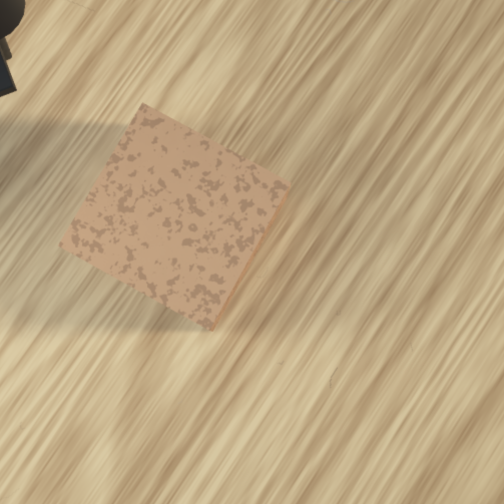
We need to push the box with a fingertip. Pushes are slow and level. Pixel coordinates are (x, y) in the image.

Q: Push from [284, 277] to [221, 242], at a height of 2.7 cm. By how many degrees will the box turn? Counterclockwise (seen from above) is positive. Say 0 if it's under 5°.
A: 0
